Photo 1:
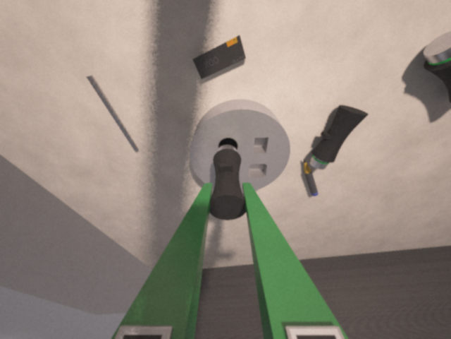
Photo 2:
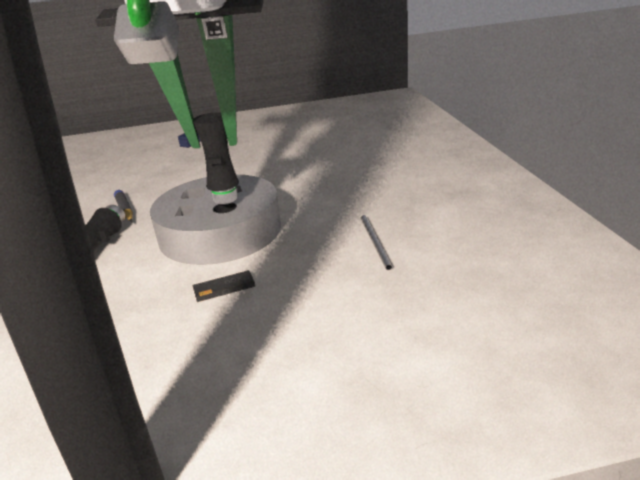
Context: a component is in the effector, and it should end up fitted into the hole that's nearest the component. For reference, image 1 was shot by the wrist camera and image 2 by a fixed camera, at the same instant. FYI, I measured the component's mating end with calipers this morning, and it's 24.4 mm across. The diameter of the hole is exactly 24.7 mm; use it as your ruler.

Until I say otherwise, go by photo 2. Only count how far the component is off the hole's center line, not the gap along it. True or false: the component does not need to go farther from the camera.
True
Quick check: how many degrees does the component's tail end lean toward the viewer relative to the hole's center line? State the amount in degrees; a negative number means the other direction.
0
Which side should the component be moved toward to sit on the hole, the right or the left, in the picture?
left
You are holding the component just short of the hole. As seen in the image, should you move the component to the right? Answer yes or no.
No
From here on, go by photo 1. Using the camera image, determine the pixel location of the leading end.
(227, 153)
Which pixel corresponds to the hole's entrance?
(228, 146)
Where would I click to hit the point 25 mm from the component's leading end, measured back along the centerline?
(227, 165)
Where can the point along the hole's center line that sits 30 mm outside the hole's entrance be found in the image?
(228, 160)
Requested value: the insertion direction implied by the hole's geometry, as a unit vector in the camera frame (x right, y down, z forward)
[0.00, -0.63, 0.78]
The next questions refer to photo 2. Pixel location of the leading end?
(225, 198)
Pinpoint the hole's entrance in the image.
(224, 207)
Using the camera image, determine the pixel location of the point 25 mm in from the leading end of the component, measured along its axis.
(221, 175)
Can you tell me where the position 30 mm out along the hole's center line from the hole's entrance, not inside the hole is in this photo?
(219, 180)
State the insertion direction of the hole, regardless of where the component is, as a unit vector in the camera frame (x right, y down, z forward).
[0.09, 0.86, 0.50]
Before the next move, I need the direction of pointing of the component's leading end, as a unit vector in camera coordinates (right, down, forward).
[0.09, 0.86, 0.50]
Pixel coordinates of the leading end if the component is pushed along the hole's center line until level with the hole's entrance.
(226, 205)
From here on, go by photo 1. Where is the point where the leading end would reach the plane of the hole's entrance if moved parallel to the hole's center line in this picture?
(227, 149)
